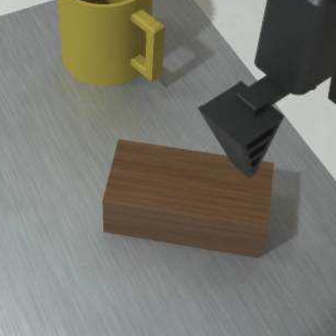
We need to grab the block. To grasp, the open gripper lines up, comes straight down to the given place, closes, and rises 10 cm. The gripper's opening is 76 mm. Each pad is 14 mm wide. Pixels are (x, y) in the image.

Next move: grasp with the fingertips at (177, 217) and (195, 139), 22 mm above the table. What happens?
A finger hits the block on the way in.
